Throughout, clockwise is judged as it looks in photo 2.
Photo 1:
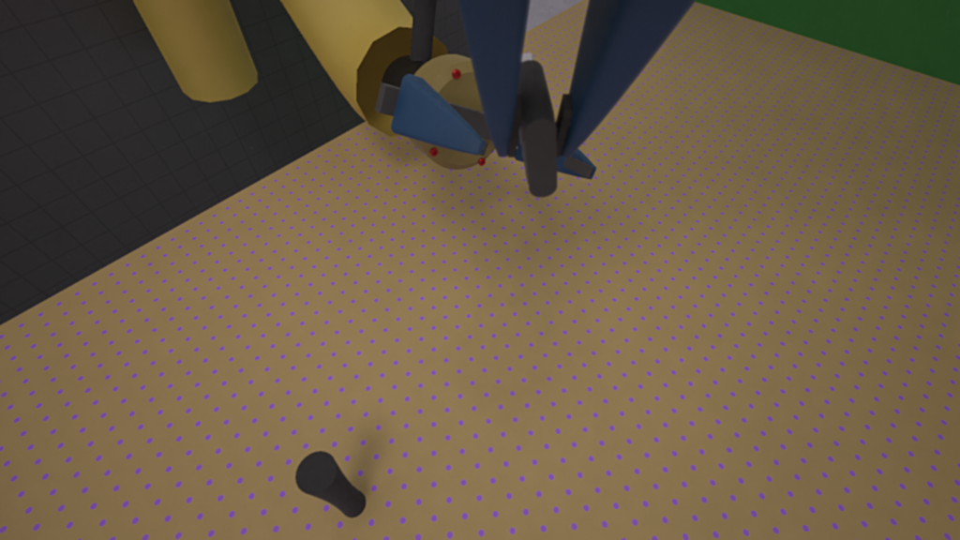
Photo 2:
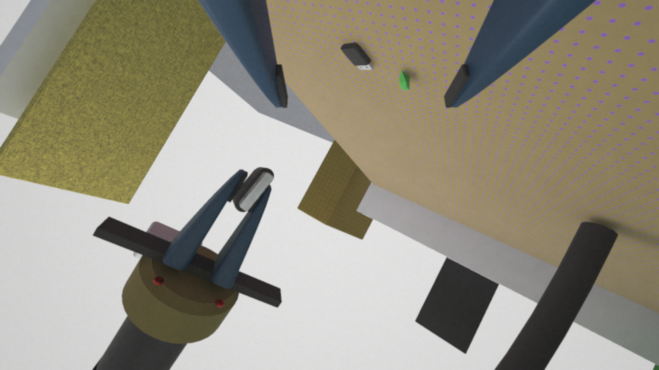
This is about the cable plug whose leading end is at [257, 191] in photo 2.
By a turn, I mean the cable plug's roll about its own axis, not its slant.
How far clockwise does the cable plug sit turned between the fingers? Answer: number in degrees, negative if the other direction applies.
9

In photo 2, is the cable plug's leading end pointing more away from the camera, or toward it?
Toward
